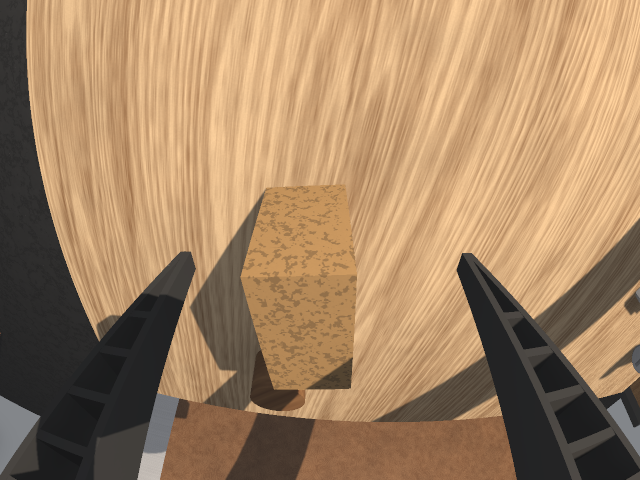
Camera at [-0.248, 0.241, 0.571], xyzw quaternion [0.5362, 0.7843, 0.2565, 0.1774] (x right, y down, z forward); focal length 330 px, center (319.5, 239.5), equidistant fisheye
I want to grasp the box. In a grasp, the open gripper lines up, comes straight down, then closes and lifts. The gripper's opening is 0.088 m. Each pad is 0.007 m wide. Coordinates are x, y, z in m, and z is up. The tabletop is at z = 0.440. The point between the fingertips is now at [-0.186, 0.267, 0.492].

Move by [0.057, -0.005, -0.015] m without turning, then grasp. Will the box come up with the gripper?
Yes

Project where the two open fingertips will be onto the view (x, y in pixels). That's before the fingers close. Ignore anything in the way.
[180, 320] and [366, 326]
